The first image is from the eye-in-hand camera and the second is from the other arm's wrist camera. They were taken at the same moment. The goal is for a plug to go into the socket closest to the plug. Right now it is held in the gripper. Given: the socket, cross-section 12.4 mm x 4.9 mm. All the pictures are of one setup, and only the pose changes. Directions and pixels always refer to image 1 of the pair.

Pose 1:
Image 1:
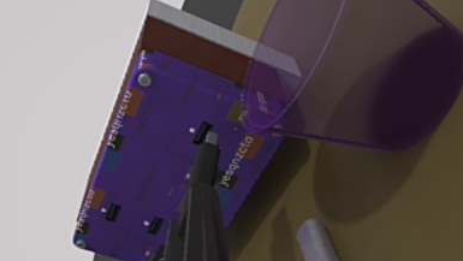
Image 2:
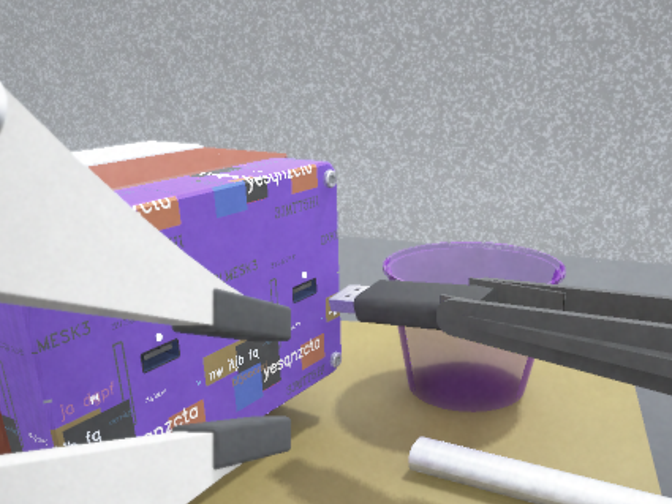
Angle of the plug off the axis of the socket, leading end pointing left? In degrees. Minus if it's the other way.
-8.5
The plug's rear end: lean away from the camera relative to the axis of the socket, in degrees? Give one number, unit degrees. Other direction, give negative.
0.7

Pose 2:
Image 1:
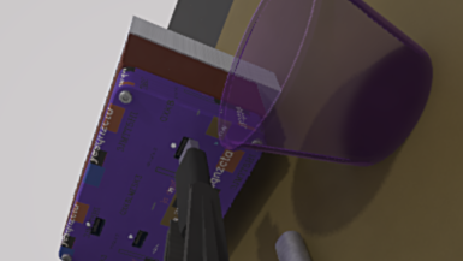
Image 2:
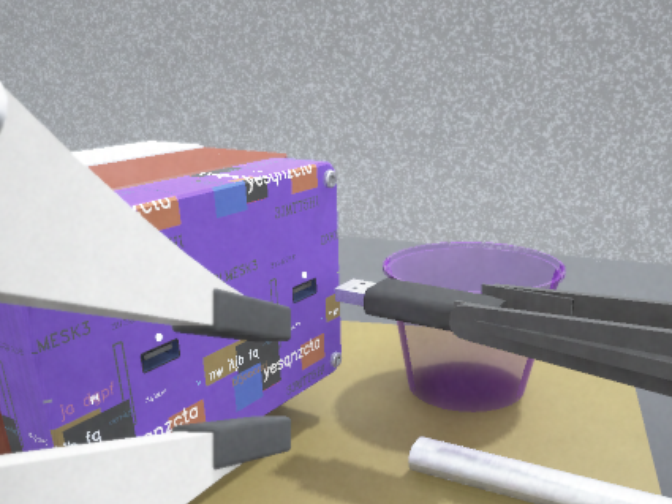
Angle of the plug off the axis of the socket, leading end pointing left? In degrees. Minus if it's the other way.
2.7
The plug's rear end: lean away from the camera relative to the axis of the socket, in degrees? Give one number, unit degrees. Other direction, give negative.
-2.9

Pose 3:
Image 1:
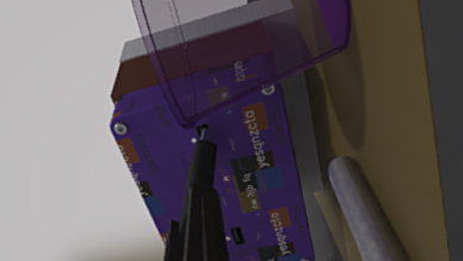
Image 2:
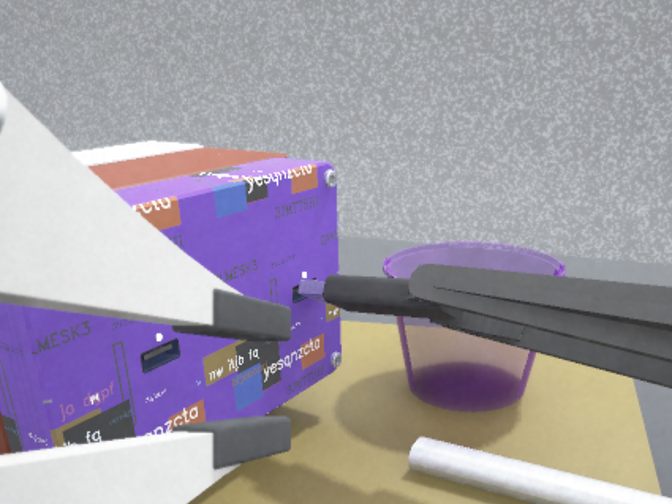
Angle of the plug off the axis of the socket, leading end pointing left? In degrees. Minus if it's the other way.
-6.0
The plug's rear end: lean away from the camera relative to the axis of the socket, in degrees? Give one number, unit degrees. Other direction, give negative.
3.2

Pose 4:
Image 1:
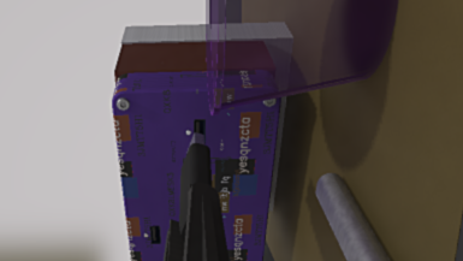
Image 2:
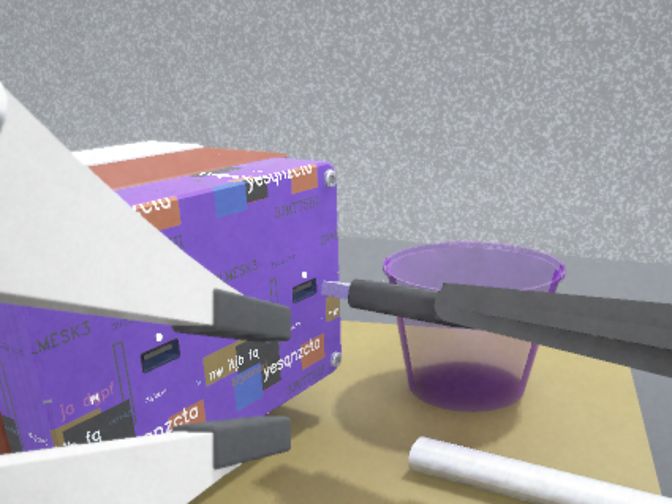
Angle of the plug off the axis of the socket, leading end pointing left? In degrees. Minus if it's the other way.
-1.5
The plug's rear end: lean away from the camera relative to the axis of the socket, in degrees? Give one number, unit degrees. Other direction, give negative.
1.8

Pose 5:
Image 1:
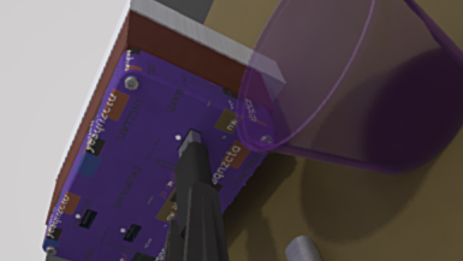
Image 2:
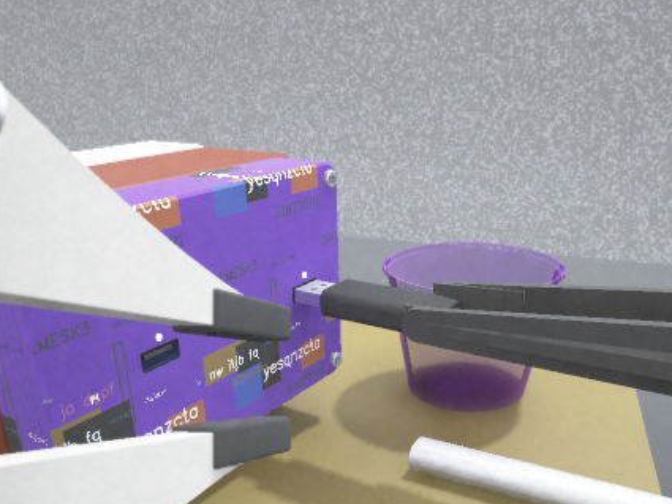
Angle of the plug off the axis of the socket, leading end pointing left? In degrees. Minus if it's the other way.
0.0
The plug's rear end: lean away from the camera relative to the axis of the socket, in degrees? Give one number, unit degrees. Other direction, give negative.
0.0

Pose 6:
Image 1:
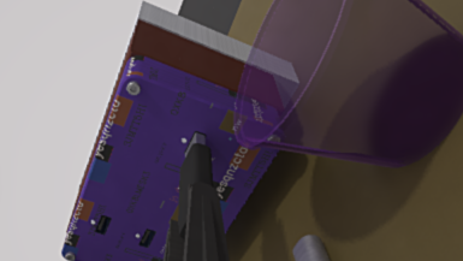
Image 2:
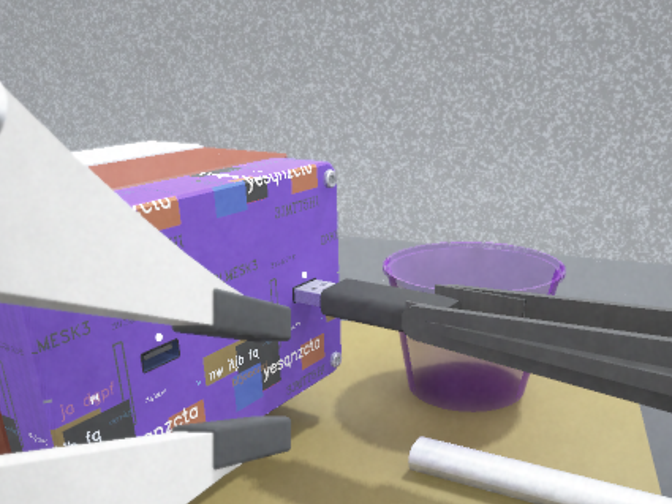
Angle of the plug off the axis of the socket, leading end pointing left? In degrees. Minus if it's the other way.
0.0
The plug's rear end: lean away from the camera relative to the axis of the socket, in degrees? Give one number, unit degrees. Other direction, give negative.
0.0
